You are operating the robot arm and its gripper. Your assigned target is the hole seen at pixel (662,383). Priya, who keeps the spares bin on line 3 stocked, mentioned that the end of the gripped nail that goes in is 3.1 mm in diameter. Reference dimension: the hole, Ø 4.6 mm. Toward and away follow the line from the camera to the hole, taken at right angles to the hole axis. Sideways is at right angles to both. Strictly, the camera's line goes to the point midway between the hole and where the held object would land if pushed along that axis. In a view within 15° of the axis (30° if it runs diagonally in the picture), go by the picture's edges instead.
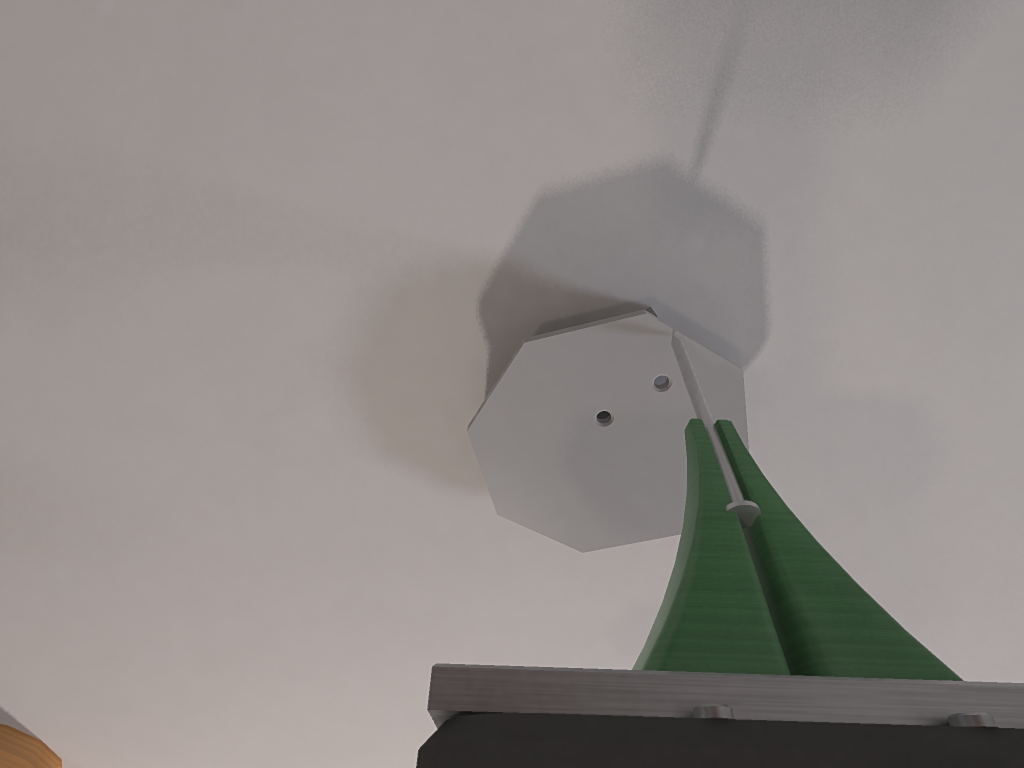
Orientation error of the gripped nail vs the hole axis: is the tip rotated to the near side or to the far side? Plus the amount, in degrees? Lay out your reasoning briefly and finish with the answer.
Tip at (673, 335)
50 mm back along its center line: (721, 463)
If it were straight, that would be at (743, 433)
The difference has a component of 19.6 px to the far side
At about 3.93 px/mm, that's 19.6 / 3.93 = 5.0 mm
Its rear end leans asin(5.0 / 50) = 6° that way, so its tip points to the near side
=> 6° to the near side
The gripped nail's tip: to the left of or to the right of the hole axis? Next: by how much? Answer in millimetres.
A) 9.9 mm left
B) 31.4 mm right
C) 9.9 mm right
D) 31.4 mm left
C
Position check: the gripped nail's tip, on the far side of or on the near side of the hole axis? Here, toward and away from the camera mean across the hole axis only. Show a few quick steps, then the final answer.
Tip at (673, 335), hole at (662, 383)
Gap along the axis ≈ 0.2 mm
Pushed straight in, it lands at (673, 334)
Its miss has a component of 36.8 px to the near side
Scale that way ≈ 2.98 px/mm
Offset = 36.8 / 2.98 = 12.3 mm
=> Near side
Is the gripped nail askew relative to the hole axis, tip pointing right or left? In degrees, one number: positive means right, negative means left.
8
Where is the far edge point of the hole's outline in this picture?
(665, 388)
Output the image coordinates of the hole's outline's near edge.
(658, 377)
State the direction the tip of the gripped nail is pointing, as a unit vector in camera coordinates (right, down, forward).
[0.06, -0.58, 0.82]
